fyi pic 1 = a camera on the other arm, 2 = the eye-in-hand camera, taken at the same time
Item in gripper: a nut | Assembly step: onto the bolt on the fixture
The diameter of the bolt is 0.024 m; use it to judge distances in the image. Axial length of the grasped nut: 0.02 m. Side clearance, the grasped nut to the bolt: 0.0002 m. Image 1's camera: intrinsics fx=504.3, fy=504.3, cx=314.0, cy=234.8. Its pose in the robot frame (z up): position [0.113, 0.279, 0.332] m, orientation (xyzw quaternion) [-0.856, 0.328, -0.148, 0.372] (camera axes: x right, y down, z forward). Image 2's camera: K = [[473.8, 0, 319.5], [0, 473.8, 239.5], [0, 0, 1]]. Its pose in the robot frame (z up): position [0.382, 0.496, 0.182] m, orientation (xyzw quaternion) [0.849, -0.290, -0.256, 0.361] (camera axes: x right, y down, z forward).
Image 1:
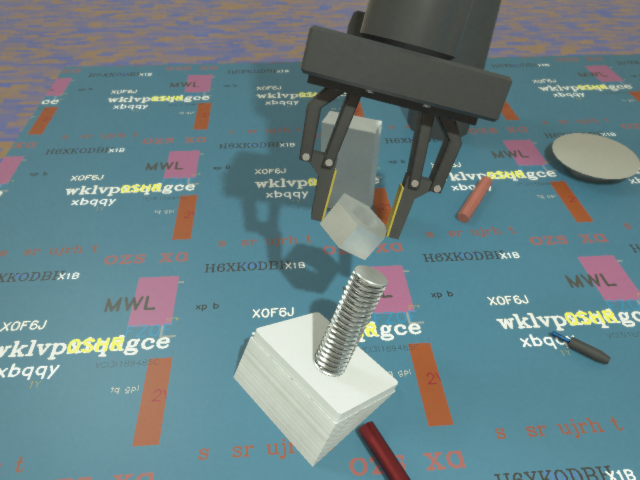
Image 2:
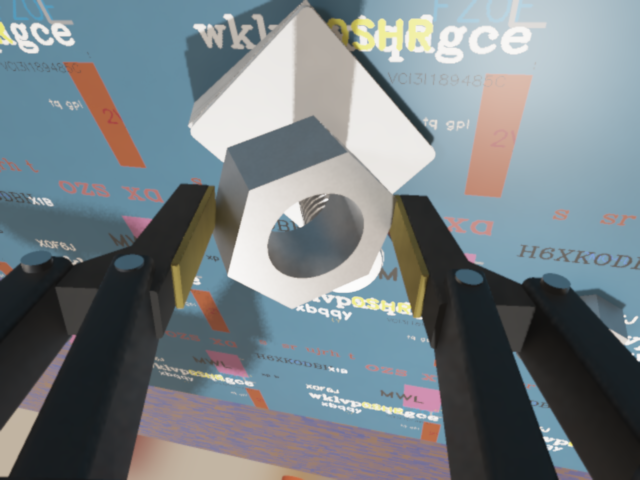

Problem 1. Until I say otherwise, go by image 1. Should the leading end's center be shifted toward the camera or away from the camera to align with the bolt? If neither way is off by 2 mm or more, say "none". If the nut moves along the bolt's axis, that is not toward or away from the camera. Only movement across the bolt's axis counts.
toward
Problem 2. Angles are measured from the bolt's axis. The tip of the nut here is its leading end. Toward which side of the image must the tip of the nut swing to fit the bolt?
Right
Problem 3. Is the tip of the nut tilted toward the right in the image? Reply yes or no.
no
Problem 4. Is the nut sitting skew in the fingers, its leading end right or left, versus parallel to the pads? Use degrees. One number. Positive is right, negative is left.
-21.8
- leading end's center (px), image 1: [345, 236]
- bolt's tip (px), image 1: [371, 274]
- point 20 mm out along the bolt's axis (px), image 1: [384, 248]
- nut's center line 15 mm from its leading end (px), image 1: [358, 221]
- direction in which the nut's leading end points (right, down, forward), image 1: [-0.58, 0.71, 0.40]
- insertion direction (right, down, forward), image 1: [-0.35, 0.86, 0.37]
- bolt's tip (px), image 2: [347, 265]
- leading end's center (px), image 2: [288, 193]
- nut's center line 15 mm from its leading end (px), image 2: [309, 225]
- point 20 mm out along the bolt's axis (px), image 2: [360, 306]
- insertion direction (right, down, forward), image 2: [-0.12, -0.53, 0.84]
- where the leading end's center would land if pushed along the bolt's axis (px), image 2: [287, 182]
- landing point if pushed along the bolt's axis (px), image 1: [341, 245]
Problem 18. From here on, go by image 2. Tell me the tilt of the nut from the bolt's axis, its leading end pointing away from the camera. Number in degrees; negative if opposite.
-8.7
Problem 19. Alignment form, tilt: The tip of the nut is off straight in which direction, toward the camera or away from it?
The tip is off straight by 8.7° toward the camera.
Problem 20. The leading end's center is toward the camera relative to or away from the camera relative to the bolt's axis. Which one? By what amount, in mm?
32.9 mm toward
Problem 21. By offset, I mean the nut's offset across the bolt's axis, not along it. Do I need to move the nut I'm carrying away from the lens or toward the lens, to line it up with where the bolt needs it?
I need to move it away from the lens.
